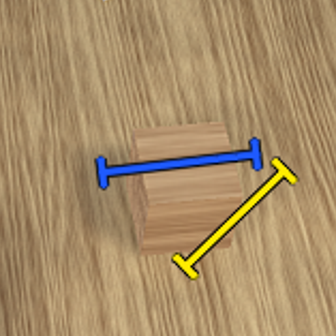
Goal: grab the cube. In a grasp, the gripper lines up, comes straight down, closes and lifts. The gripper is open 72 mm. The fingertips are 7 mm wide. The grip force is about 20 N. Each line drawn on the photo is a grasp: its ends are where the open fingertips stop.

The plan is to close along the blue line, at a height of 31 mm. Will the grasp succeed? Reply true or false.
true
